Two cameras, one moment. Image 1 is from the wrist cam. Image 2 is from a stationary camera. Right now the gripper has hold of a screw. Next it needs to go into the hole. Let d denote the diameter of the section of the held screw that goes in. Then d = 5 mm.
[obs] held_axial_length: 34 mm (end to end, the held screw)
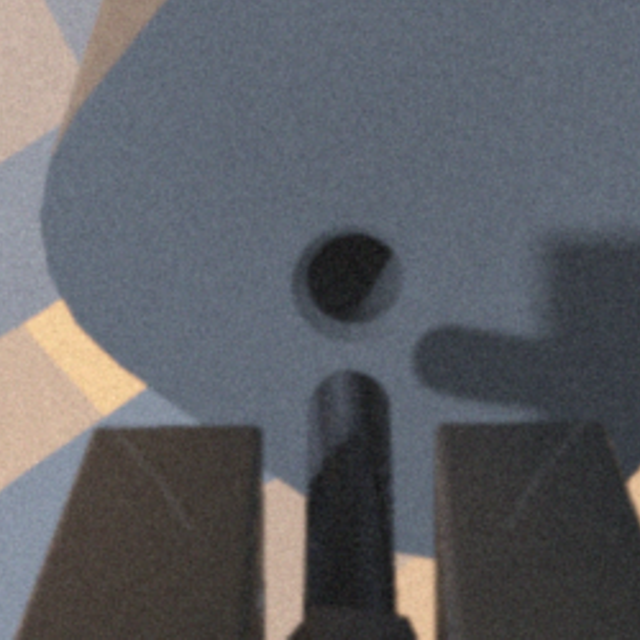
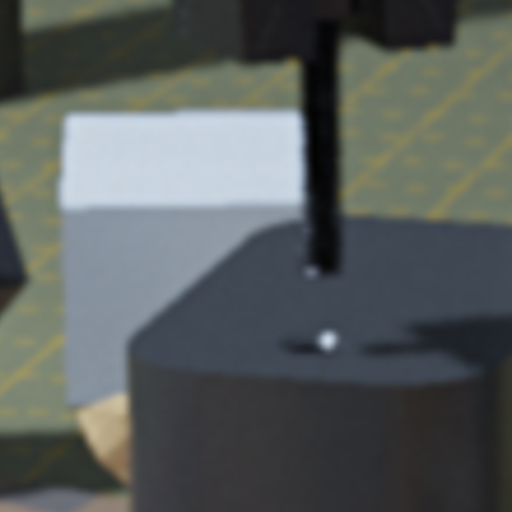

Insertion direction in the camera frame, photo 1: [-0.03, -0.24, 0.97]
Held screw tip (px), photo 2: x=321, y=272
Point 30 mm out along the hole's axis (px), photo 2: x=310, y=78
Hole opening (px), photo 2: x=312, y=344
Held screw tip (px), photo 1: x=349, y=406
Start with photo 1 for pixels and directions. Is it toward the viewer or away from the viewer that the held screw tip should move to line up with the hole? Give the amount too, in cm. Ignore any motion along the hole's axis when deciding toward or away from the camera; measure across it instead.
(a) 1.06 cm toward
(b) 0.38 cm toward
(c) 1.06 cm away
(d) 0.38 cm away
b
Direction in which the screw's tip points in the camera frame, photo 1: [-0.03, -0.24, 0.97]
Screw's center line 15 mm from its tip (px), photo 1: x=349, y=533
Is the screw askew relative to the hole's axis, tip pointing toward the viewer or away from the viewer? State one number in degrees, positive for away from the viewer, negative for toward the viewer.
0
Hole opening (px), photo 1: x=355, y=284
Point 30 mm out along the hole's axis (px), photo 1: x=358, y=523
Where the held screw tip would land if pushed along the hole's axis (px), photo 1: x=348, y=340
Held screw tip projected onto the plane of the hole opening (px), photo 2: x=322, y=353
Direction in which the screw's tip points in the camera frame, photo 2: [0.00, 0.97, 0.26]
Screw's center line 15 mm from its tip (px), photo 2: x=320, y=138
